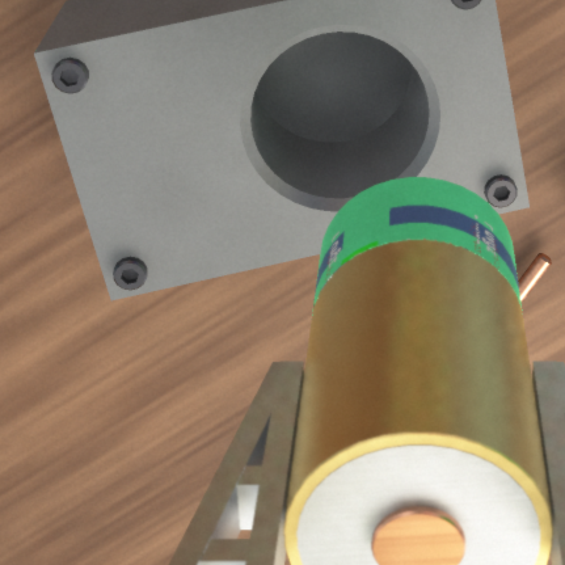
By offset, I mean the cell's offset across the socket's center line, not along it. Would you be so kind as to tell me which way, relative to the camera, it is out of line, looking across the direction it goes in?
Away from the camera
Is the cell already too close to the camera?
No
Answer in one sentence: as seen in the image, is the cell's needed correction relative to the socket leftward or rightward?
Its needed correction is leftward.
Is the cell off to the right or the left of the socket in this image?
The right
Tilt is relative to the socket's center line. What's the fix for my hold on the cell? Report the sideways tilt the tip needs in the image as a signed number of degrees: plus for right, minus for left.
-8°
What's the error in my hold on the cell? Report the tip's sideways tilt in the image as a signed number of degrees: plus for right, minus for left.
8°
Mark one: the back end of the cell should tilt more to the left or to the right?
right
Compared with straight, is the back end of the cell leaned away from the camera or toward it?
Away from the camera
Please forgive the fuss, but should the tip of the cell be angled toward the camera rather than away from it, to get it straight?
No
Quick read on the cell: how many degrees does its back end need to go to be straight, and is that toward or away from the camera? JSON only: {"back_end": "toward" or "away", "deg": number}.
{"back_end": "toward", "deg": 4}
